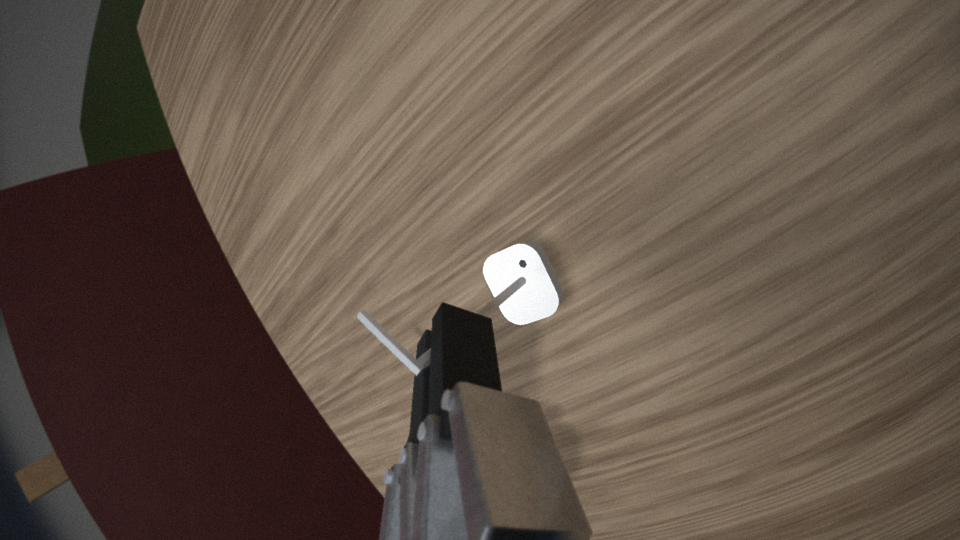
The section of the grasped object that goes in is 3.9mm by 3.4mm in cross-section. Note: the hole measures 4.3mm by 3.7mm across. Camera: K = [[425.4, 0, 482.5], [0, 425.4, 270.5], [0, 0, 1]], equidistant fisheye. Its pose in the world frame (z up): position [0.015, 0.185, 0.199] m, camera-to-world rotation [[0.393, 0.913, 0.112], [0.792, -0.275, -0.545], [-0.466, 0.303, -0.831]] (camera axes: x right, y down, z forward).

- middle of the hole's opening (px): (522, 263)
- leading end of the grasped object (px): (523, 280)
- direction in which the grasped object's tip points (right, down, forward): [0.53, -0.36, 0.77]
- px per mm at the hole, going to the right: 2.1
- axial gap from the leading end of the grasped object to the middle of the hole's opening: 8.5 mm
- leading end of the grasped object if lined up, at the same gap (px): (514, 269)
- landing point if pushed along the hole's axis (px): (530, 273)

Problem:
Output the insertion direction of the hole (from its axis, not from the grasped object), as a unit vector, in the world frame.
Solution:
[0.00, 0.00, -1.00]

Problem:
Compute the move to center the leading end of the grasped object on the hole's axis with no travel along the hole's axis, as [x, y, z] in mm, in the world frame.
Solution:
[-5.3, -1.7, 0.0]

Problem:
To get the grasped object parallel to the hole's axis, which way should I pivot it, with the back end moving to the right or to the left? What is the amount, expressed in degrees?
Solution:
right, 4 degrees

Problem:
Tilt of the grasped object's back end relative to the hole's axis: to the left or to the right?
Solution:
left

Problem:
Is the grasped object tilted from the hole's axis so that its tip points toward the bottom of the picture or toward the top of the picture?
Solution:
up

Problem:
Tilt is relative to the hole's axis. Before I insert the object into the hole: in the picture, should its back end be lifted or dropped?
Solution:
Lifted

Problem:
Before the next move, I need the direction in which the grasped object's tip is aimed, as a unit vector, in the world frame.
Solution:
[-0.03, 0.10, -0.99]

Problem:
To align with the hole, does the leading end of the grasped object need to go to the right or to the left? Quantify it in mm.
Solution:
left, 3.9 mm

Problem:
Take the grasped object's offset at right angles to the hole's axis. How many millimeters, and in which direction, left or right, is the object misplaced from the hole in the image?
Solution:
3.9 mm, right

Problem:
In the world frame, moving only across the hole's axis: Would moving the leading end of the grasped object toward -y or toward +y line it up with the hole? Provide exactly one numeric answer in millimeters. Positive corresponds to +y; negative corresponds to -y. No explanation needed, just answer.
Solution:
-1.7

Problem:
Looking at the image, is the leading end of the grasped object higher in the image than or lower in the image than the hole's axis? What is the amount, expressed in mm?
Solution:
lower, 4.0 mm
